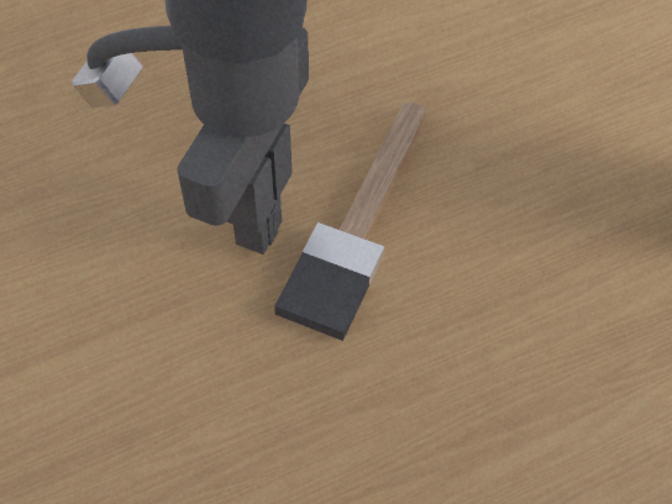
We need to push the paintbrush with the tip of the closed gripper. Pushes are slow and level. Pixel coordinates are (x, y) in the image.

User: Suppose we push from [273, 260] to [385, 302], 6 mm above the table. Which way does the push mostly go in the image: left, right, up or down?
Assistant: right

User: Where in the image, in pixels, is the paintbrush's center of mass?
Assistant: [353, 234]

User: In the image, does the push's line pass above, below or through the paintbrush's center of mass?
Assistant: Below it

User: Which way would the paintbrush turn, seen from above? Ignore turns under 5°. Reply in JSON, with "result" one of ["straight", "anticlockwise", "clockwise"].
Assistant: {"result": "anticlockwise"}
